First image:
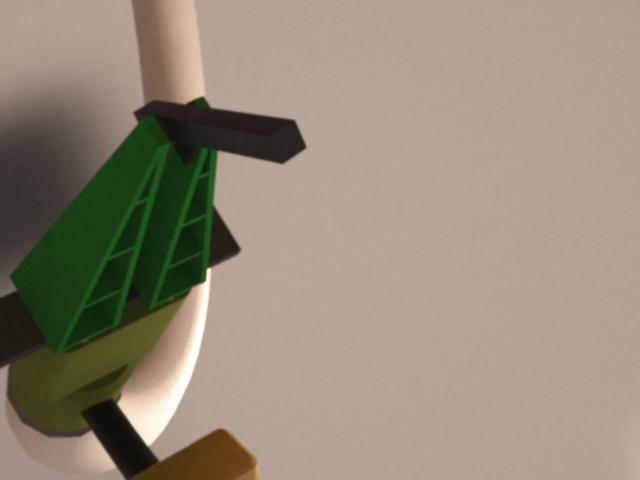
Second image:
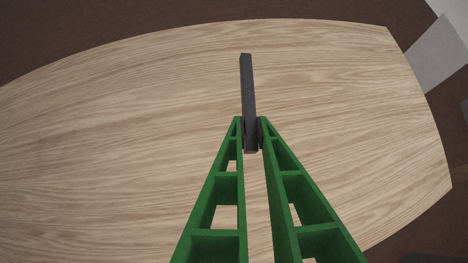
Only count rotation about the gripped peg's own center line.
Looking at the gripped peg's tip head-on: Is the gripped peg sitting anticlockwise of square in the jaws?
yes

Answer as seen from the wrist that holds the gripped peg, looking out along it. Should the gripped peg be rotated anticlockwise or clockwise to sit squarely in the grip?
anticlockwise
